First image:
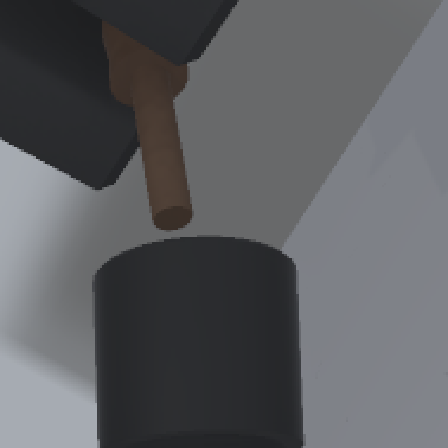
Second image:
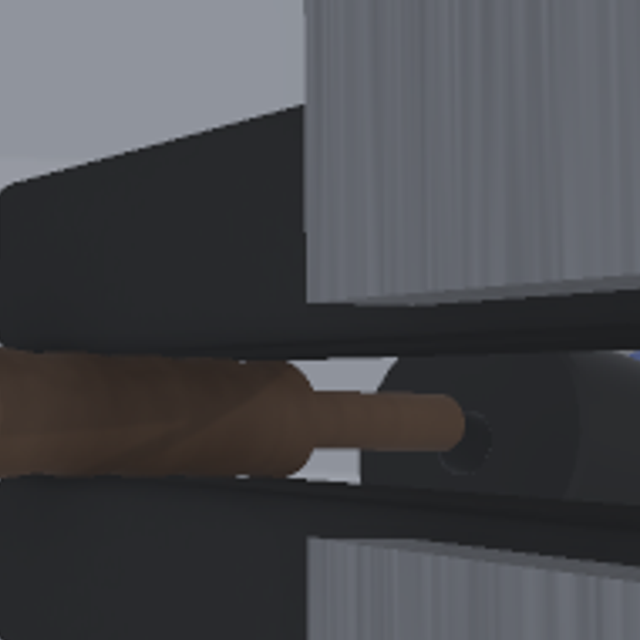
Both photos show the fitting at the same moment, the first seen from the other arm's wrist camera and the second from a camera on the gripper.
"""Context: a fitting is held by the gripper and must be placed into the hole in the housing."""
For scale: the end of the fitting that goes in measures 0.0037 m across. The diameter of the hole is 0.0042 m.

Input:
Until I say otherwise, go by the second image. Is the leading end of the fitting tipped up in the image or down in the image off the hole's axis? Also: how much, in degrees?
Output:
up, 12.1 degrees
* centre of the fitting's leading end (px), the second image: [442, 422]
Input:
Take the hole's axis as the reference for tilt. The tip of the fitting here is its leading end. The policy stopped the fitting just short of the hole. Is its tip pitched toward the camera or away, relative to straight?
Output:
Its tip is pitched away from the camera.
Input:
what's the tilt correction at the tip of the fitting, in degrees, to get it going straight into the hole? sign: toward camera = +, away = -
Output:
+3.3°
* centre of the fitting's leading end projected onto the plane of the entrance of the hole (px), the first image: [174, 271]
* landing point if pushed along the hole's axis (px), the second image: [492, 439]
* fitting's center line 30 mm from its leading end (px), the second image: [78, 414]
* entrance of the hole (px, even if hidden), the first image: [194, 276]
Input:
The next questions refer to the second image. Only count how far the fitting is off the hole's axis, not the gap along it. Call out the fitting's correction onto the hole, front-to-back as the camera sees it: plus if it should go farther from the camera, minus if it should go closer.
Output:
+2.0 mm
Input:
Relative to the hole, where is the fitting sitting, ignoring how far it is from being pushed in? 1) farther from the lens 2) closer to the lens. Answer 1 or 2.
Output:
2
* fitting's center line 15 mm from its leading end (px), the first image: [148, 76]
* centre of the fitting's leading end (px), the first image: [172, 218]
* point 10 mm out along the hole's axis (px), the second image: [357, 406]
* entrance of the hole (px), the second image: [464, 442]
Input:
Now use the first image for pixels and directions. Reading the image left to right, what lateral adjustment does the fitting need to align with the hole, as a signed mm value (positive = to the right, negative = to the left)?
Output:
+1.7 mm
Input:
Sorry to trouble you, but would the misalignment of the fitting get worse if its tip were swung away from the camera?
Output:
No
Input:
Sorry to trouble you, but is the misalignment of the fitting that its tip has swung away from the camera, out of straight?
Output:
No
